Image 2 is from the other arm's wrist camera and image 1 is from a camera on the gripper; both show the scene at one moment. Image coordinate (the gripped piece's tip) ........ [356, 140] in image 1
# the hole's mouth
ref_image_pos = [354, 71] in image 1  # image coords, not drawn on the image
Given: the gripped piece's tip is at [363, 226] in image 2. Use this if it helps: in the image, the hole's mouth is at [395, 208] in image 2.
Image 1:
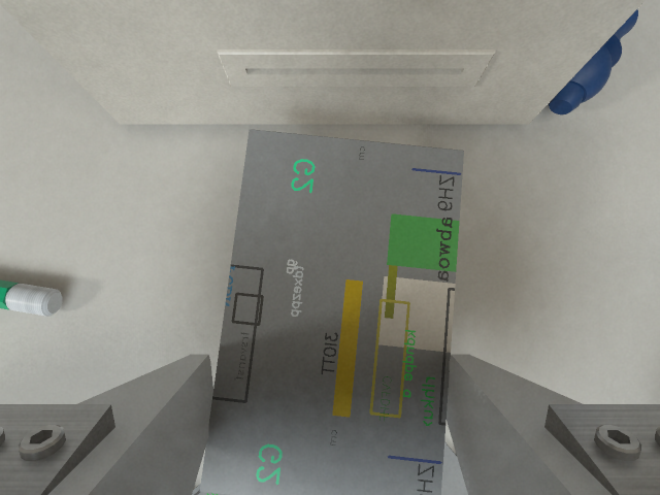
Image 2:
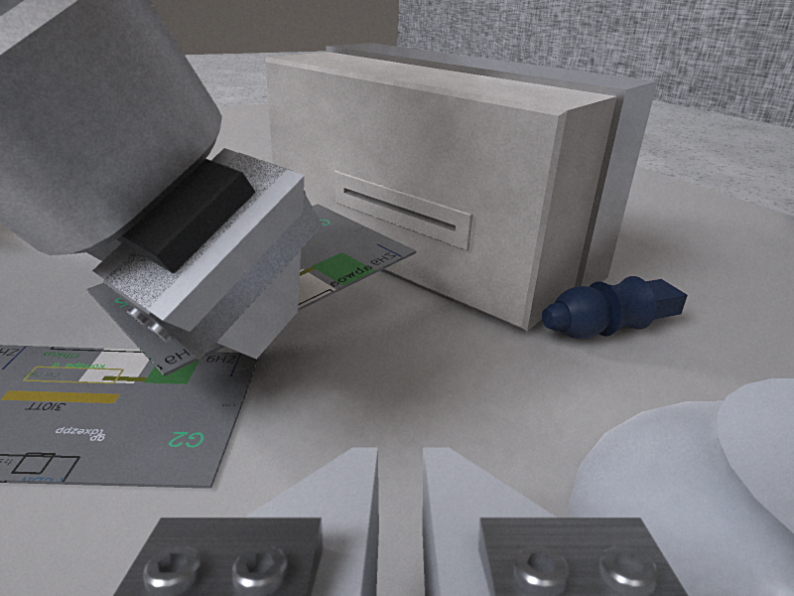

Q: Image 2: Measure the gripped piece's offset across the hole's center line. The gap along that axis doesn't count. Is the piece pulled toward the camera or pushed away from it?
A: pushed

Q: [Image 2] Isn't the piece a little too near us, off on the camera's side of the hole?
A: No

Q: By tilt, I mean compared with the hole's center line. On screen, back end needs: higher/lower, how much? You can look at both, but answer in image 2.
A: Higher, 1.5°

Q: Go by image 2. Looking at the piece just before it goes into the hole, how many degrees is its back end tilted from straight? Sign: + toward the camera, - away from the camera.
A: -7.9°

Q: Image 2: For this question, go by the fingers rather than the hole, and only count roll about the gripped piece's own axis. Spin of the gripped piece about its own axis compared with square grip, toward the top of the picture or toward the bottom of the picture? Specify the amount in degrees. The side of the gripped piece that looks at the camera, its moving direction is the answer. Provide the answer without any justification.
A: Up, 0.3°

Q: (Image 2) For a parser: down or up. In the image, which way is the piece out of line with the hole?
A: down

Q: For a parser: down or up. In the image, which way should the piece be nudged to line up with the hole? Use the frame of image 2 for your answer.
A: up
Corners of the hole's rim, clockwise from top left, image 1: [245, 68], [463, 68], [460, 74], [247, 74]
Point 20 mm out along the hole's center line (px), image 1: [355, 143]
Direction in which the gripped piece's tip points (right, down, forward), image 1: [0.11, -0.99, 0.12]
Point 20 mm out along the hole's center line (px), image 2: [358, 221]
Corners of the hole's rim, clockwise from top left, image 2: [344, 187], [455, 225], [454, 231], [344, 193]
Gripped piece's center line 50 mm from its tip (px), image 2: [239, 278]
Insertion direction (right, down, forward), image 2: [0.65, -0.35, 0.68]
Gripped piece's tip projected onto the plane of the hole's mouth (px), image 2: [396, 213]
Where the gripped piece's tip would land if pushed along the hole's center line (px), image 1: [355, 76]

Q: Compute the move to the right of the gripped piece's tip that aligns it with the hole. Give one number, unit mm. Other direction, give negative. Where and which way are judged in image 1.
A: -0.1
